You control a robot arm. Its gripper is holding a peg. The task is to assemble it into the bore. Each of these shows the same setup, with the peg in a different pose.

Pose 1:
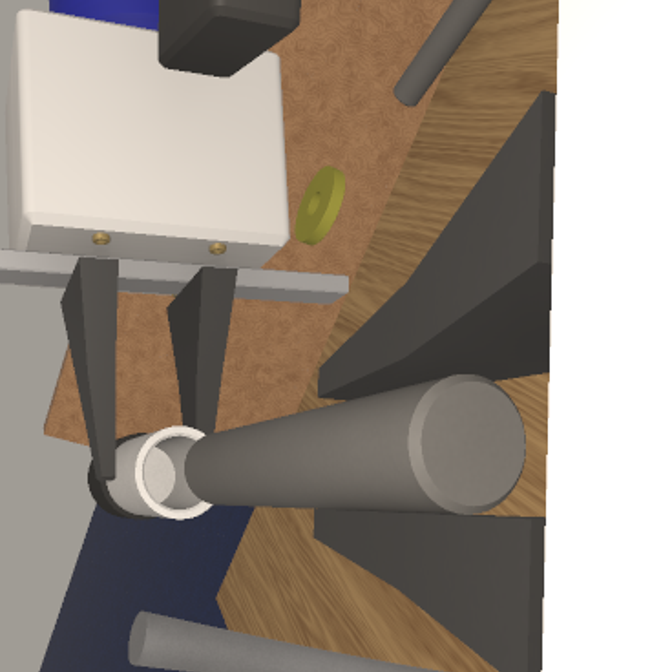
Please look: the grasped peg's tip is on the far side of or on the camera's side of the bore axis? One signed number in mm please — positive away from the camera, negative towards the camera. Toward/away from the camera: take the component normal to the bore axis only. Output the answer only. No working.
0
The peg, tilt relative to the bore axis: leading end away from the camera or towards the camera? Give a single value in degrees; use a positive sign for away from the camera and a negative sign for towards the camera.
0
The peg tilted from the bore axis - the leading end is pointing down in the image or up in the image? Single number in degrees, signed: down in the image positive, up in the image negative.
0
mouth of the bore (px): (180, 472)
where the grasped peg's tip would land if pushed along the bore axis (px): (180, 472)
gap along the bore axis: 29 mm

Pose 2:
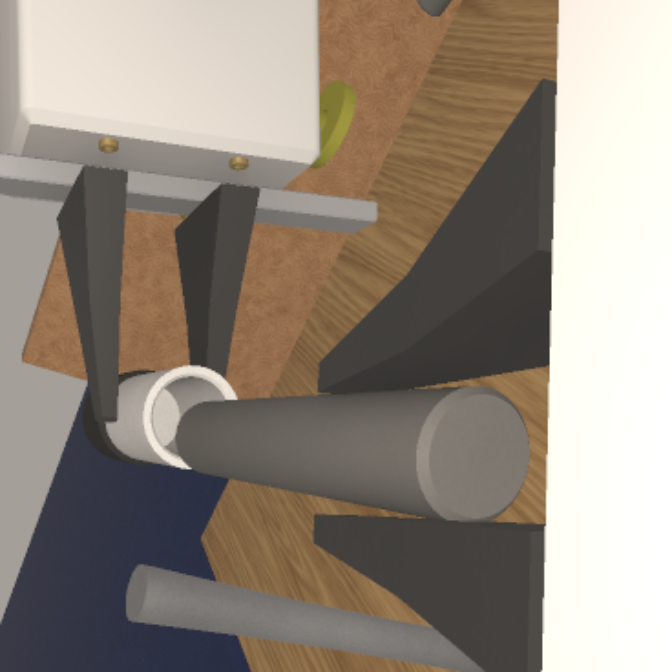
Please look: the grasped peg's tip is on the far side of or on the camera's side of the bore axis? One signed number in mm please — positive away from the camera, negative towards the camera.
0
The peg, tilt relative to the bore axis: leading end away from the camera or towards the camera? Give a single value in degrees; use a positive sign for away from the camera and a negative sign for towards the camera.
0
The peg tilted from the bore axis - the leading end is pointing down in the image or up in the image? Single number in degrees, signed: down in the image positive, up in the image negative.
0
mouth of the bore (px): (193, 417)
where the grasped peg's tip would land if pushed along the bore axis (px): (192, 436)
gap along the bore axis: 10 mm

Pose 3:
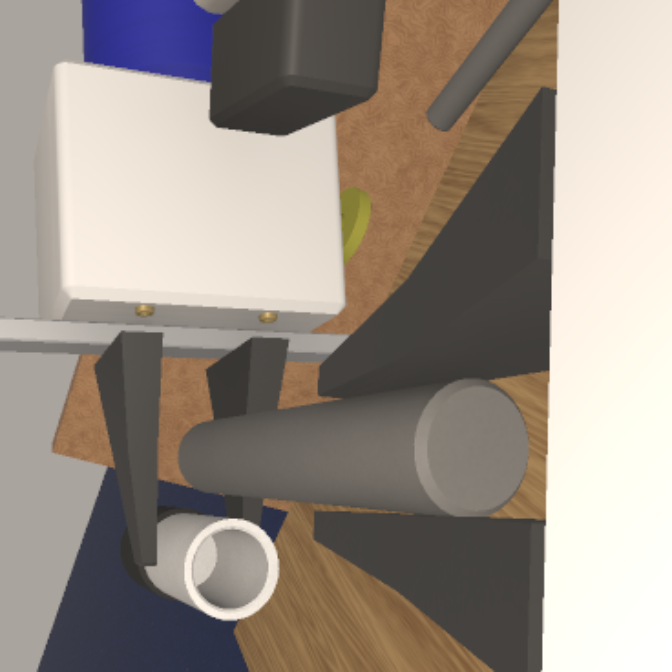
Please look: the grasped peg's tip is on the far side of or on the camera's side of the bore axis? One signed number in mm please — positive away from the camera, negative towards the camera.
-12
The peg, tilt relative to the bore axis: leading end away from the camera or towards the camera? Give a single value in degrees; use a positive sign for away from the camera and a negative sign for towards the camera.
-1
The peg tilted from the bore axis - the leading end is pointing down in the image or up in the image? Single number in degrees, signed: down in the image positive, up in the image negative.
-1
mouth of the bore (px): (232, 569)
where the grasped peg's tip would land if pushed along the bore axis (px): (197, 458)
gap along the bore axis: 10 mm

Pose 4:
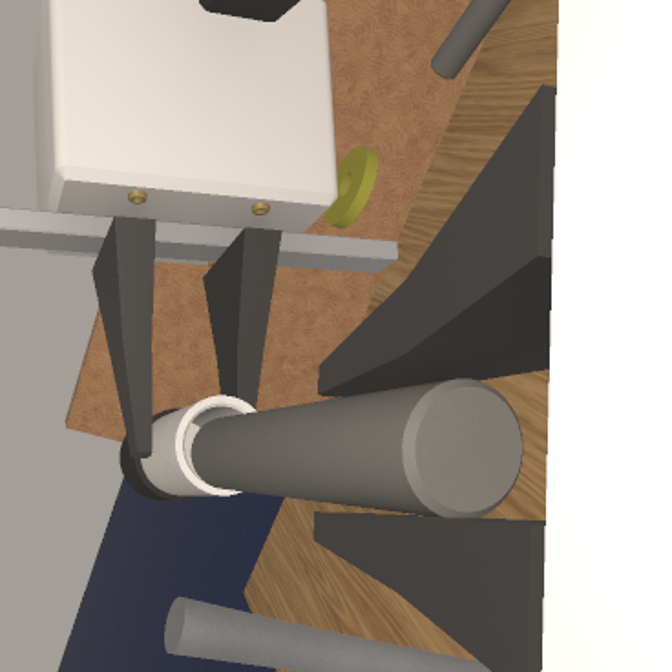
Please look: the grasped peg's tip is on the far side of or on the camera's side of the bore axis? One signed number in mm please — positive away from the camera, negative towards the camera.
-5
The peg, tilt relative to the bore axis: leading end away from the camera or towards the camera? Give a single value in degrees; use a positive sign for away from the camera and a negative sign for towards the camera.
1
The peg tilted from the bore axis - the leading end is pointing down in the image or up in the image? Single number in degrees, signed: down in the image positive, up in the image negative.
-3
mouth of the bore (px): (223, 445)
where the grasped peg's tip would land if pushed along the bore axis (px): (207, 456)
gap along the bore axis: 13 mm

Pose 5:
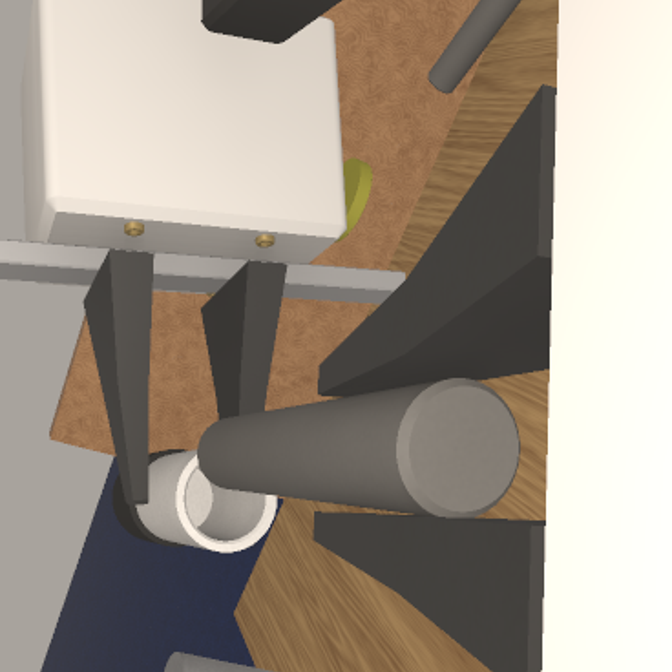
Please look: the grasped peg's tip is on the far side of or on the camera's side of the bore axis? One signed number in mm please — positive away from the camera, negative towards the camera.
1
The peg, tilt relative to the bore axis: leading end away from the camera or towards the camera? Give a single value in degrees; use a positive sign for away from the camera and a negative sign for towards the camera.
3
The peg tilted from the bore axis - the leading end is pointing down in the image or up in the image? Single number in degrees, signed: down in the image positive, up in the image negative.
-3
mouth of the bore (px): (227, 498)
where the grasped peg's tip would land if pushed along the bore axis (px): (229, 453)
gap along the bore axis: 1 mm

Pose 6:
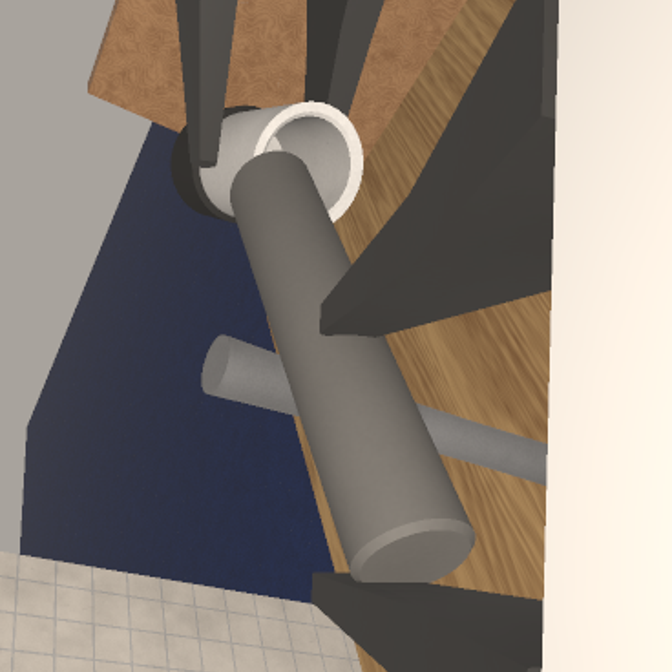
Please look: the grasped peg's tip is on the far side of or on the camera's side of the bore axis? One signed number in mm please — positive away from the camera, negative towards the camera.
-10
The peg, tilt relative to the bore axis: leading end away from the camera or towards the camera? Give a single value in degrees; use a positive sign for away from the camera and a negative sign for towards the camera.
3
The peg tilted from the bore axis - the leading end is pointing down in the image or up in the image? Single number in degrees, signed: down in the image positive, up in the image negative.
-28
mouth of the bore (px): (308, 169)
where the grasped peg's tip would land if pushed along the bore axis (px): (260, 187)
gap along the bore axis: 5 mm

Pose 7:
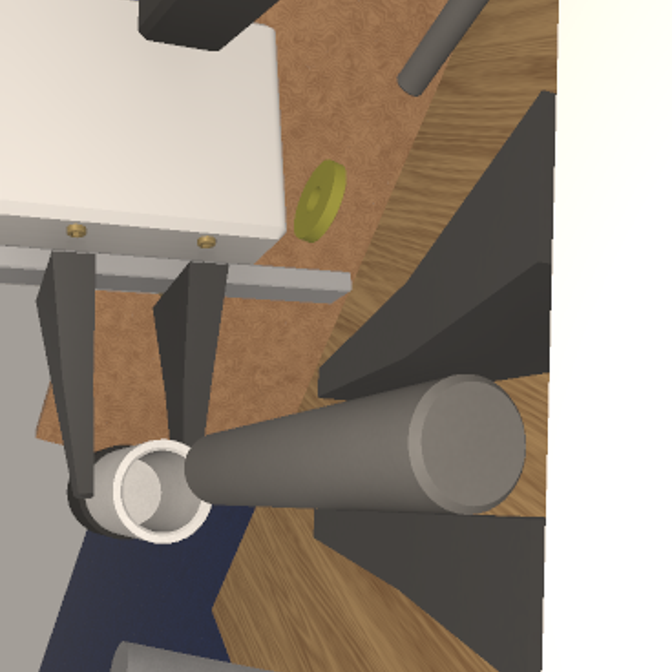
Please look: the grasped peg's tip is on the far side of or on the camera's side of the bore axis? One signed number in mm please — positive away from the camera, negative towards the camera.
10
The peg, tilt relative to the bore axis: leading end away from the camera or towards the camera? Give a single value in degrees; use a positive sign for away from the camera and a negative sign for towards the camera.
0
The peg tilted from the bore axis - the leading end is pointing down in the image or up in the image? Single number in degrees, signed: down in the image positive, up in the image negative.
0
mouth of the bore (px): (164, 491)
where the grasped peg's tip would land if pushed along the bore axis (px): (202, 470)
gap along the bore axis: 10 mm

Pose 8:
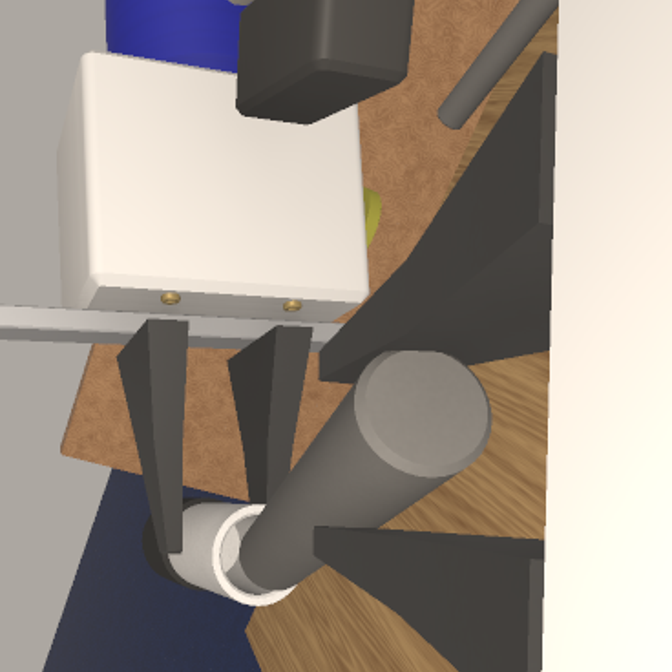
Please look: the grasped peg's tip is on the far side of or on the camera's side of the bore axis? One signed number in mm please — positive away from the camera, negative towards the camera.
-2
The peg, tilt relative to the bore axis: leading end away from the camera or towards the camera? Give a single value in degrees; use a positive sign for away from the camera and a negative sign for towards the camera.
15
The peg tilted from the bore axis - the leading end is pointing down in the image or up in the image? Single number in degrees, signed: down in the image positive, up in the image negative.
13
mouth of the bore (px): (260, 555)
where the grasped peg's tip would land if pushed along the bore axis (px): (253, 551)
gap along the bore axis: 12 mm
